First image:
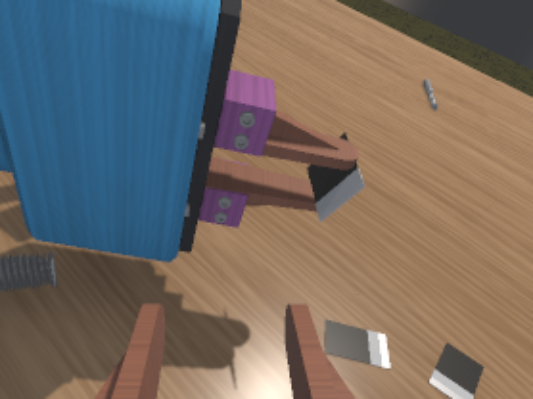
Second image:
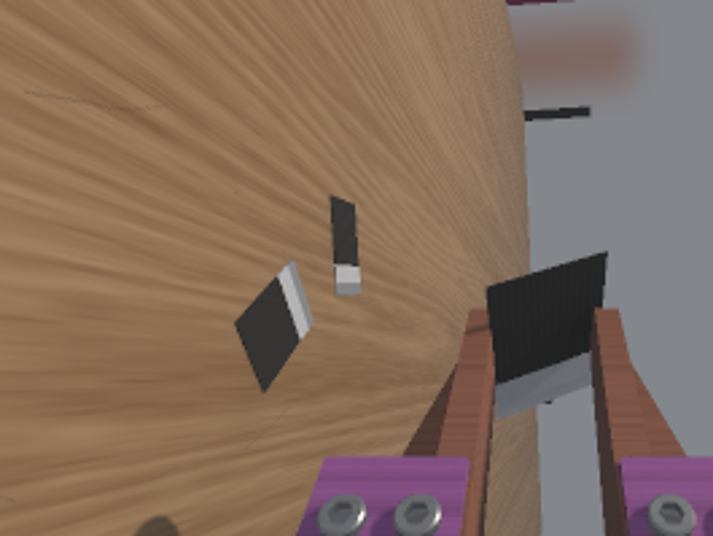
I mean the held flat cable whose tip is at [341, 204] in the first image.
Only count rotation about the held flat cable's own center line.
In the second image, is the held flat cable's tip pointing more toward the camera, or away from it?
away

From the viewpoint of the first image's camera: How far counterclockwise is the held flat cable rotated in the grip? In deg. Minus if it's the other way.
-25.2

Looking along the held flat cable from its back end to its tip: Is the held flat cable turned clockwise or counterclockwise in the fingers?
counterclockwise

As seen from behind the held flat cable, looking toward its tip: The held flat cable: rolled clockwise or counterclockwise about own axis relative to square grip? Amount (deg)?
counterclockwise, 25.2°

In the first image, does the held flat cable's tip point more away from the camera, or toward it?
toward

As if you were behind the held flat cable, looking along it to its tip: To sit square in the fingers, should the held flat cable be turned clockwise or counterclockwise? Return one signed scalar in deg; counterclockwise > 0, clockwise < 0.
-25.2
